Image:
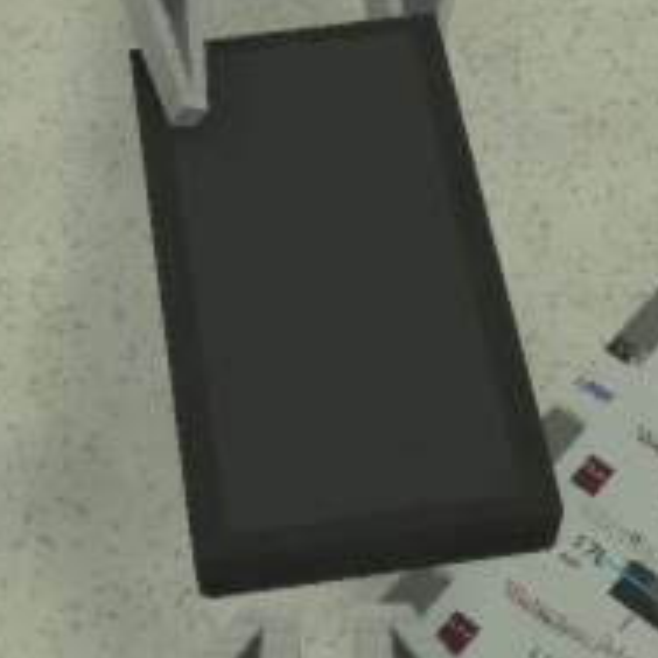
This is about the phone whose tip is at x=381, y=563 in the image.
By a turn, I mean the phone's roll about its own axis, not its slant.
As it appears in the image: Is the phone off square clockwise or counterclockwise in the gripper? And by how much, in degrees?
26° counterclockwise
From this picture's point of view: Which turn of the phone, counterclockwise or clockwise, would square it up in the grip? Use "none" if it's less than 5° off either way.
clockwise
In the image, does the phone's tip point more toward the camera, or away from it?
toward
